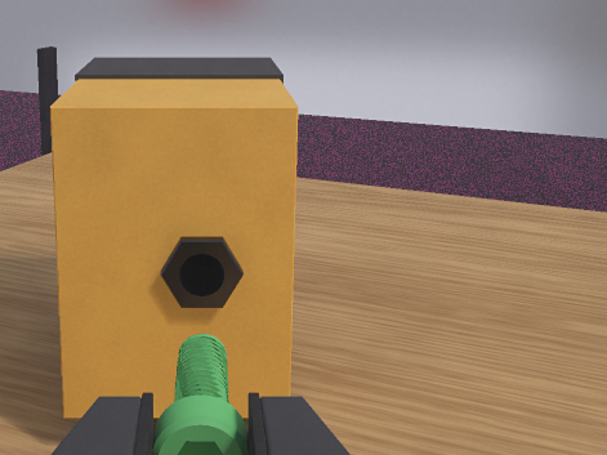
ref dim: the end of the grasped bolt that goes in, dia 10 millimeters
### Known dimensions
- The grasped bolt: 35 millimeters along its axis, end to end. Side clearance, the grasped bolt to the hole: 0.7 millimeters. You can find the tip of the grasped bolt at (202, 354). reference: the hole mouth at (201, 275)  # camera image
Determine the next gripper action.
It's lined up and straight, so slide it straight in.

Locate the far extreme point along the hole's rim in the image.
(202, 296)

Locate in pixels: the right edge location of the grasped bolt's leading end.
(226, 355)

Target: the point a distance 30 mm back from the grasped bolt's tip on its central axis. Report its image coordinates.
(200, 444)

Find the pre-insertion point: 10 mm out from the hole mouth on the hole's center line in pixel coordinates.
(202, 291)

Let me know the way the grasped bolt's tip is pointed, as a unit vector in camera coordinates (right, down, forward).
[0.01, -0.22, 0.98]

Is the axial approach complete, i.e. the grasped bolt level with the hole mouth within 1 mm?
no

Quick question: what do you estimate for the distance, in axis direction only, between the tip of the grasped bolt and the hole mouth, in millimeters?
40.2 mm

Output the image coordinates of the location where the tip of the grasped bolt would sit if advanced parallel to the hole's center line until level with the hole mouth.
(202, 276)
